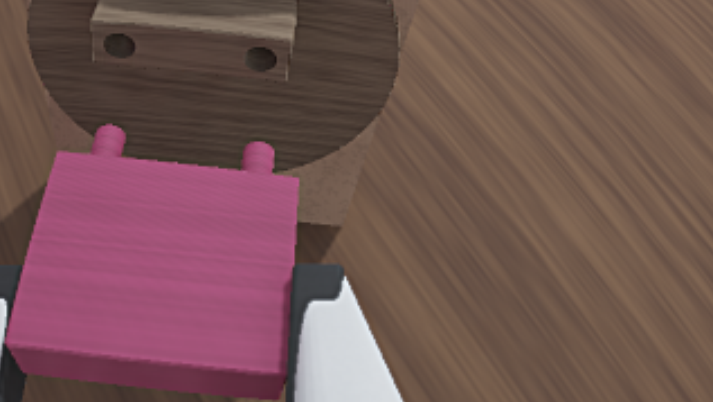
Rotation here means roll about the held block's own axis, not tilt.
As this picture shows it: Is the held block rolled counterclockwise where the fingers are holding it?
No
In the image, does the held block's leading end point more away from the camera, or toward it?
Away
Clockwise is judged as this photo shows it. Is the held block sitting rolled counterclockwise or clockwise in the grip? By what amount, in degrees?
13 degrees clockwise
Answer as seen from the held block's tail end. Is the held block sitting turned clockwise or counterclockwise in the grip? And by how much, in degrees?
13 degrees clockwise
